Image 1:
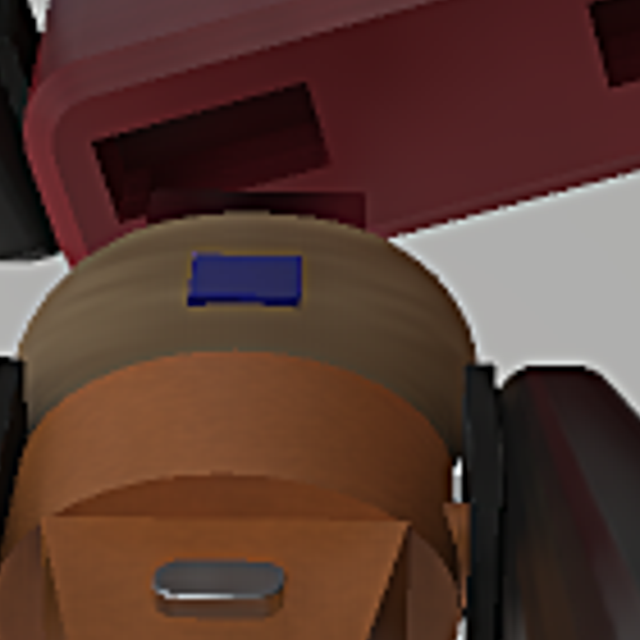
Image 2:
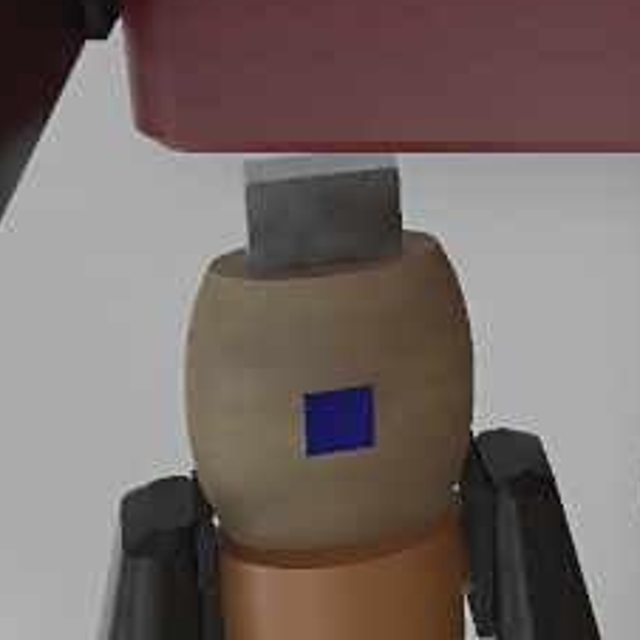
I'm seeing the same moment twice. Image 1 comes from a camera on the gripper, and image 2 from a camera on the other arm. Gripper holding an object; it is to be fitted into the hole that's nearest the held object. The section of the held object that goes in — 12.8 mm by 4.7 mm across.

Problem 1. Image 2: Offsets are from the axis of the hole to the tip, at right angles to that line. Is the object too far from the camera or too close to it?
Too far from the camera, by 3 mm.
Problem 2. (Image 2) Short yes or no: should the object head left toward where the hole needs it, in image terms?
Yes
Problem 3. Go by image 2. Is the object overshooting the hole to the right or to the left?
right
